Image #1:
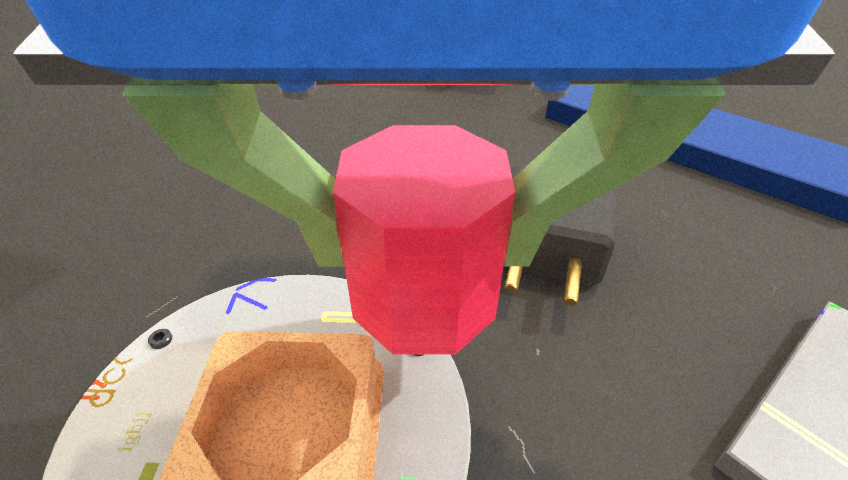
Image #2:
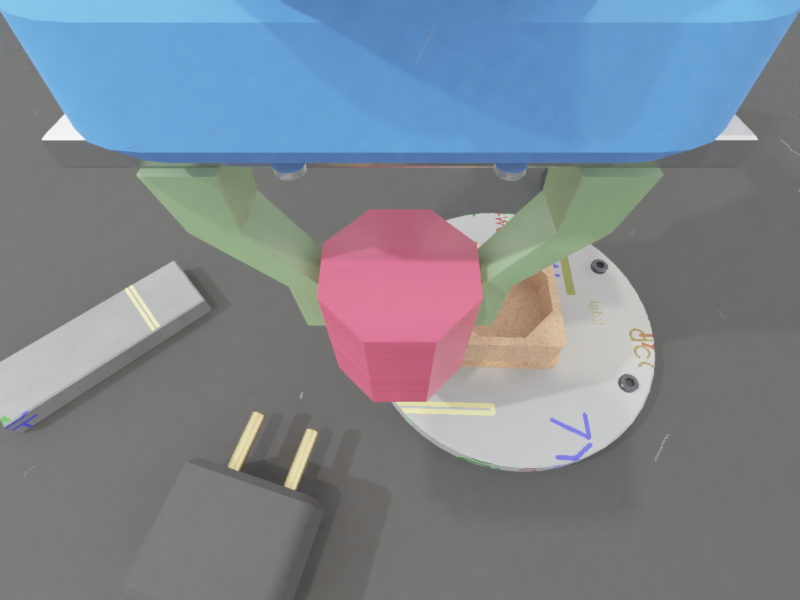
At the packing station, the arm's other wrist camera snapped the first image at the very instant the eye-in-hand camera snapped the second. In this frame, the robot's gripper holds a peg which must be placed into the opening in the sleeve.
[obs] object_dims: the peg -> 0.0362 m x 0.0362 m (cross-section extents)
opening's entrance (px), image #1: [277, 404]
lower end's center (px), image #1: [424, 296]
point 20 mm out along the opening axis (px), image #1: [258, 357]
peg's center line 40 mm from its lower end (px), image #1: [424, 171]
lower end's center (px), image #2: [400, 344]
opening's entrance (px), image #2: [498, 291]
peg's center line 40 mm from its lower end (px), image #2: [400, 270]
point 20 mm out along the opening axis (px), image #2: [510, 257]
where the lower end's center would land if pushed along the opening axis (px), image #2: [400, 357]
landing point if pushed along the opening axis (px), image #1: [424, 319]
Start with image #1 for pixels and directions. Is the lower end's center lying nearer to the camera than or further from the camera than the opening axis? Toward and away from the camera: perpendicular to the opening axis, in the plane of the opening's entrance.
further
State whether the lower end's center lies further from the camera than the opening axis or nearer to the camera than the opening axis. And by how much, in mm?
further, 17 mm
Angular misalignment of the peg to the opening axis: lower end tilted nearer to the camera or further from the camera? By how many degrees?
0°
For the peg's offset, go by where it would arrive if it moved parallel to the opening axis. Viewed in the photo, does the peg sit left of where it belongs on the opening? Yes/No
No
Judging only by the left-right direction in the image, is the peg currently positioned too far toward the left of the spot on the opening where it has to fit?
No
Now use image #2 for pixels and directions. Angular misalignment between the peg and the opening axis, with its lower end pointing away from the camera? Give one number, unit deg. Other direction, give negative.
0
